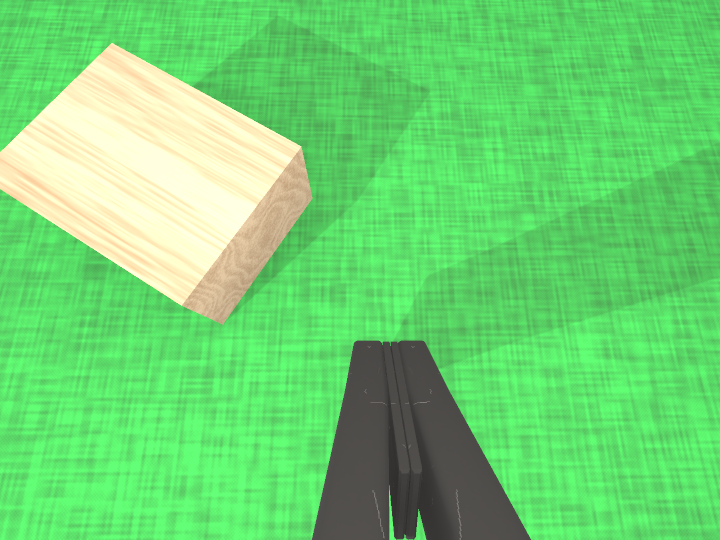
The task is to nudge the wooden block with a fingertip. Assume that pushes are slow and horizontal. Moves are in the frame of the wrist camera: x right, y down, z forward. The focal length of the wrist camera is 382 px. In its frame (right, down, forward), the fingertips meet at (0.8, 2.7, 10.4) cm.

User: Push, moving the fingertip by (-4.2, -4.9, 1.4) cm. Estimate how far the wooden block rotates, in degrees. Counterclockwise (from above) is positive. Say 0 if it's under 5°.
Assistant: 18

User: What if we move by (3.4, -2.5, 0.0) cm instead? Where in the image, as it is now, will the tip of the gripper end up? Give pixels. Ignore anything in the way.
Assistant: (513, 276)
